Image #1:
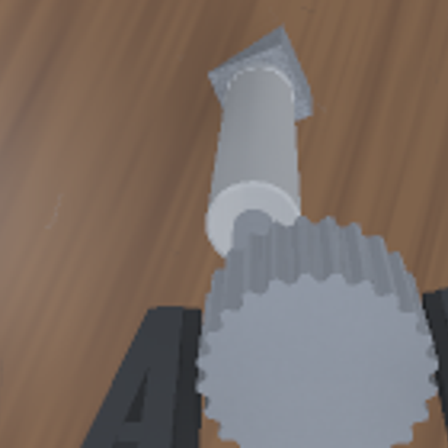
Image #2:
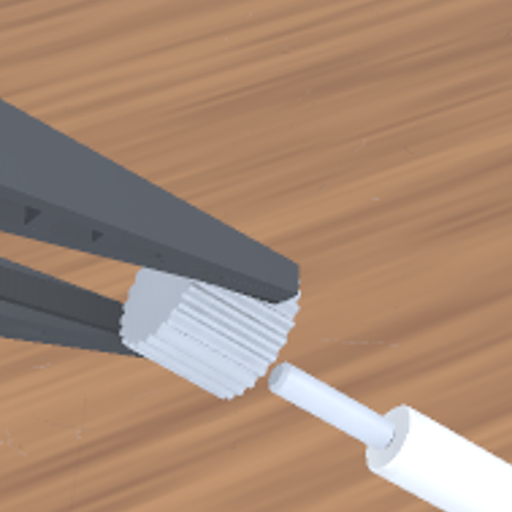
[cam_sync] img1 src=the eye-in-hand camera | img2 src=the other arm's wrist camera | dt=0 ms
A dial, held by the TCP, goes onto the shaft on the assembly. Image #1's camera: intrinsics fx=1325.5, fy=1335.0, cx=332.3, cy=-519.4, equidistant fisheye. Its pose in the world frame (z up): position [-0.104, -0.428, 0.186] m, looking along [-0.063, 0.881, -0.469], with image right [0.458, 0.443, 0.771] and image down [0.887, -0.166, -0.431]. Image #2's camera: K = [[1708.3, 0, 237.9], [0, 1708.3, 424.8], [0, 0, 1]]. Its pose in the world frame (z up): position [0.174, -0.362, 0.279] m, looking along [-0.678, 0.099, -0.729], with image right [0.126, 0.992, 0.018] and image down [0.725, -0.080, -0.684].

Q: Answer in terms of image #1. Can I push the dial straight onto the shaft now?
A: No. Move the dial 7.1 mm left and 0.9 mm away from the camera. Then slide it straight on.
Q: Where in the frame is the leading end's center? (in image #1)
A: [312, 312]
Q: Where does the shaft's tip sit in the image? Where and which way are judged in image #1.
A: [251, 290]
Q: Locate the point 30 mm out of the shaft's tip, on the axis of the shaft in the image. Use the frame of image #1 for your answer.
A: [246, 393]
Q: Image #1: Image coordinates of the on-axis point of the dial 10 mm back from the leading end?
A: [315, 345]
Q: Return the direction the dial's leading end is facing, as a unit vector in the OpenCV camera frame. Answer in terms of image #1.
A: [-0.04, 0.23, 0.97]
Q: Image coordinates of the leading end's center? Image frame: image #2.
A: [255, 333]
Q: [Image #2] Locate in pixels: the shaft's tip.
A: [275, 374]
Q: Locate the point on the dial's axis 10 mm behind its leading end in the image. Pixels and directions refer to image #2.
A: [207, 306]
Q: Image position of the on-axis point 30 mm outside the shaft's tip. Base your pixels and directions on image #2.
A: [132, 294]
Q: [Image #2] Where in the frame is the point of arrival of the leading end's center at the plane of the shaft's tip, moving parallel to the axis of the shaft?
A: [300, 359]
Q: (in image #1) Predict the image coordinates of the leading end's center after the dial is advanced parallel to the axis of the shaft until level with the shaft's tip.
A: [310, 283]
